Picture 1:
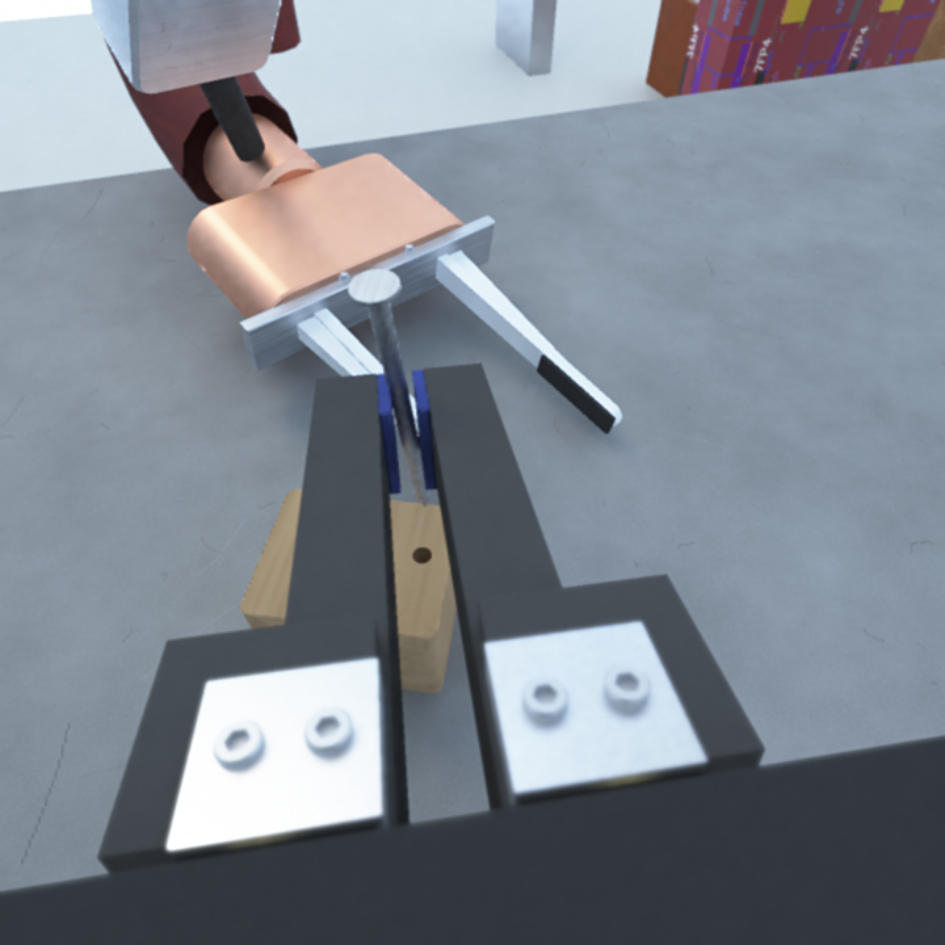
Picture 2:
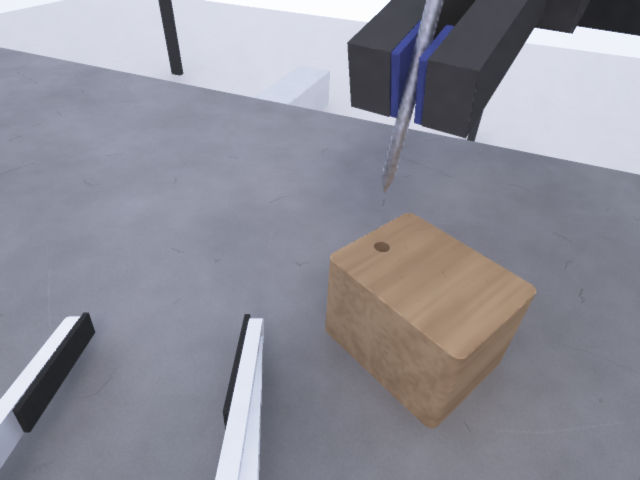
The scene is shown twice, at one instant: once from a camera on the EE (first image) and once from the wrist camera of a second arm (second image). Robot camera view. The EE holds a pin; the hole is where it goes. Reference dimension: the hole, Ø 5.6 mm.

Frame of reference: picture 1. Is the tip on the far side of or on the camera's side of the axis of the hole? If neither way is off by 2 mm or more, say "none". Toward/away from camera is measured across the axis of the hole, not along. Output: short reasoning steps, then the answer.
Picture 1: tip at (425, 506), hole at (422, 555)
Picture 2: tip at (383, 192), hole at (381, 246)
Let g be the gap along the axis, d the offset away from picture 1's camera, and s the offset to the right in picture 1
s ≈ 2.2 mm
In picture 1 it looks 12.3 mm out along the axis: 0.54 g + 0.84 d - 0.01 s = 12.3
In picture 2 it looks 17.1 mm out along the axis: 0.77 g - 0.59 d + 0.23 s = 17.1
Solving: g = 22.0 mm, d = 0.5 mm
Answer: none

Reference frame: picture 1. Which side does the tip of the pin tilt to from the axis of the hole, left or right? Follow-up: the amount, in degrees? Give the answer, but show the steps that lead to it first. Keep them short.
Tip at (425, 506)
50 mm back along its center line: (392, 366)
If it were straight, that would be at (411, 356)
The difference has a component of 19.5 px left
At about 5.11 px/mm, that's 19.5 / 5.11 = 3.8 mm
Its upper end leans asin(3.8 / 50) = 4° that way, so its tip points right
Answer: right, 4°

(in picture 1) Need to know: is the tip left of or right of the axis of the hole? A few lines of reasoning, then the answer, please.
Tip at (425, 506), hole at (422, 555)
Gap along the axis ≈ 22.0 mm
Pushed straight in, it lands at (429, 552)
Its miss has a component of 7.6 px right
Scale that way ≈ 3.52 px/mm
Offset = 7.6 / 3.52 = 2.2 mm
Answer: right

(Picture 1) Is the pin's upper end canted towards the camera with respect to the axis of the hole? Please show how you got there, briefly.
If it were straight, the pin would be seen about 37° from end-on
It's seen about 34° from end-on
Its upper end leans 37 - 34 = 3° towards the camera, so its tip points away from the camera
Answer: yes
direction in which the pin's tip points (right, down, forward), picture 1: [0.07, 0.59, 0.81]
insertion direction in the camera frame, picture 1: [0.00, 0.64, 0.77]
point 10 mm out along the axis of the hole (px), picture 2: (385, 224)
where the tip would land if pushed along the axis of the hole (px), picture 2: (375, 245)

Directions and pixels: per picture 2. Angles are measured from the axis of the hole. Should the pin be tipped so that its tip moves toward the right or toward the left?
Its tip should move toward the right.

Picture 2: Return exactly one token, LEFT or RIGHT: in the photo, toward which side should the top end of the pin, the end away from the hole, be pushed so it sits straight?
LEFT
